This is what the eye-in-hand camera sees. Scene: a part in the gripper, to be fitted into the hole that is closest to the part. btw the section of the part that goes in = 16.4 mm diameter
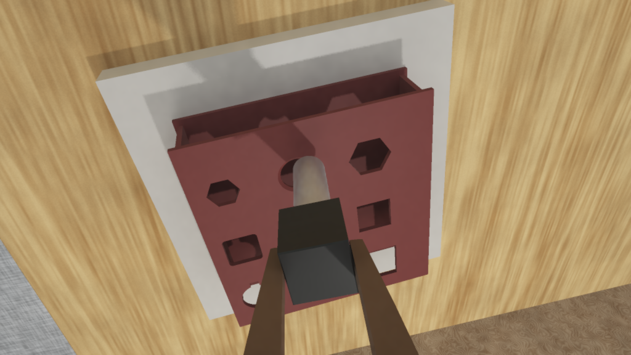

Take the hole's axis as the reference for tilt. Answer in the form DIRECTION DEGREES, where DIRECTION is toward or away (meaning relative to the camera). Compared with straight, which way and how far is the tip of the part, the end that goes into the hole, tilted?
away 9

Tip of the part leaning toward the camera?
No

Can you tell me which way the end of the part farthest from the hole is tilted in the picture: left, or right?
Left

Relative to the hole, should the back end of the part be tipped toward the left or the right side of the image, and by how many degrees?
Toward the right side, 7 degrees

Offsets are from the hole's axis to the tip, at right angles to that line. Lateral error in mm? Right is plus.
6.2 mm

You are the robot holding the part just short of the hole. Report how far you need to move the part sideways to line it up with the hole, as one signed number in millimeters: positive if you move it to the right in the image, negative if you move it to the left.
-6.2 mm

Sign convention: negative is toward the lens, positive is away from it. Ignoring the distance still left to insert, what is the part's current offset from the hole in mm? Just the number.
-6.9

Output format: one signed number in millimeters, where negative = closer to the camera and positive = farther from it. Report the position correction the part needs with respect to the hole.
6.9
